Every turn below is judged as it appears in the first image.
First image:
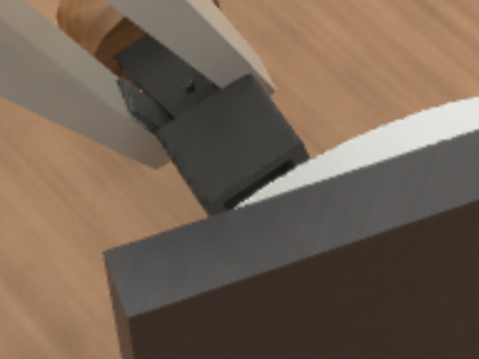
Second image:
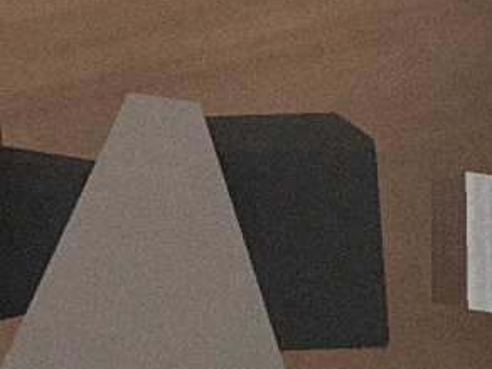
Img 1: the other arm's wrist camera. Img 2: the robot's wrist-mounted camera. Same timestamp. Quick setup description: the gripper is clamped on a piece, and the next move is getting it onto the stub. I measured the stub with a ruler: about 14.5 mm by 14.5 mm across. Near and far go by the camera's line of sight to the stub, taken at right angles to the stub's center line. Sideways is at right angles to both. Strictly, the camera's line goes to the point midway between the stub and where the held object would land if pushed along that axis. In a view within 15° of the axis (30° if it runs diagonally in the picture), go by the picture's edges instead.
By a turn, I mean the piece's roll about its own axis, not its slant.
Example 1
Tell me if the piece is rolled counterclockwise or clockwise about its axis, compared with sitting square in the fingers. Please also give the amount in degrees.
14 deg clockwise
